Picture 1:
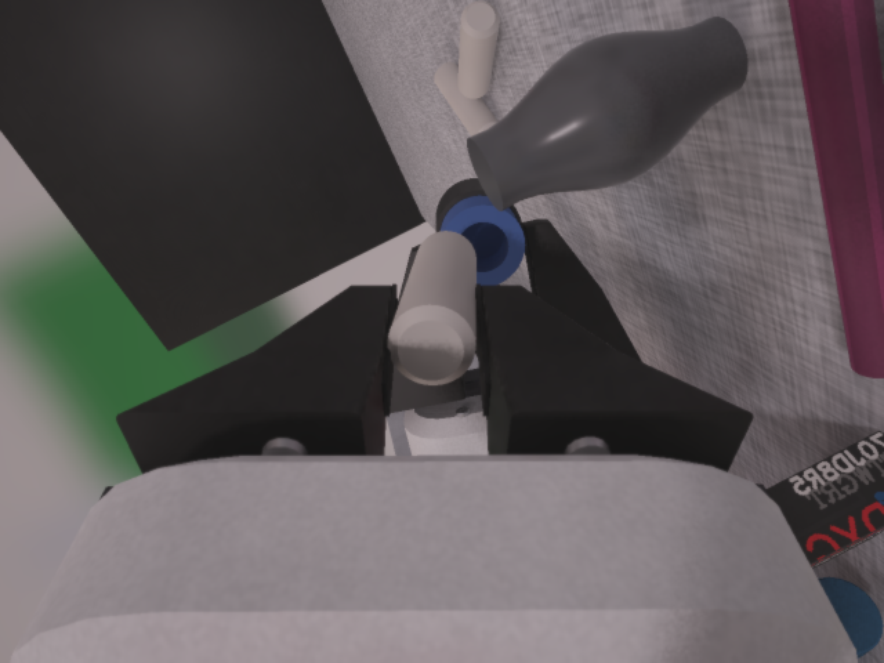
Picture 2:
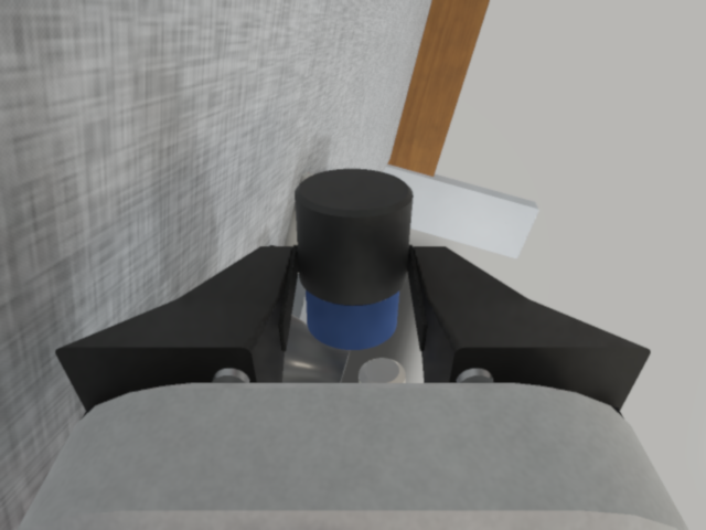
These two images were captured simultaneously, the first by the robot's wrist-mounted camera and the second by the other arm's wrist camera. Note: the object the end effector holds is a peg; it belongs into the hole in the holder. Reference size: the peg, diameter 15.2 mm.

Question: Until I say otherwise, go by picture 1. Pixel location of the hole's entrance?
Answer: [482, 247]

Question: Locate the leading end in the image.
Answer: [446, 258]

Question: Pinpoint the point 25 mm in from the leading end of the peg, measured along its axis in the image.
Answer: [441, 290]

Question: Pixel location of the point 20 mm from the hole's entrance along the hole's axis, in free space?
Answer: [488, 268]

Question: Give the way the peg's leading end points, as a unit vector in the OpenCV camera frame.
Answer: [0.06, -0.39, 0.92]

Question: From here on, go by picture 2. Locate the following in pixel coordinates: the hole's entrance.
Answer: [351, 319]

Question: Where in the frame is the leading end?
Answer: [381, 370]

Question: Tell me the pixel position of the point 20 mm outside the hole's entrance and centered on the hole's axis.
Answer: [350, 372]

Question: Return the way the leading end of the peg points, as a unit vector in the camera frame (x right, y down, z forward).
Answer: [-0.05, -0.84, -0.54]

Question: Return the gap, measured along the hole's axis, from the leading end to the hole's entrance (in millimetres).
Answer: 26

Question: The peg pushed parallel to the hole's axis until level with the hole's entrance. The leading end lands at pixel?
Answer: [386, 306]

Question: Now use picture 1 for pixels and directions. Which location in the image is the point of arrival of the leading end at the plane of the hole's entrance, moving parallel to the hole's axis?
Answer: [445, 233]

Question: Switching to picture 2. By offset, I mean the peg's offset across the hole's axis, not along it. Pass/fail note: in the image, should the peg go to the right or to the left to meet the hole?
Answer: To the left

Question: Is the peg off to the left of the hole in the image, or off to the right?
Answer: It's off to the right.

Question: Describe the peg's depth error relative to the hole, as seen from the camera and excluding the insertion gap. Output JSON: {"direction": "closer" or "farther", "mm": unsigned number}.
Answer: {"direction": "farther", "mm": 7}

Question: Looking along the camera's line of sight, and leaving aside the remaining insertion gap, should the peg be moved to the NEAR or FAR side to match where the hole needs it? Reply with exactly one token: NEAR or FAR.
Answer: NEAR

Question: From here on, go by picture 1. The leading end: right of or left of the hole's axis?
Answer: Left
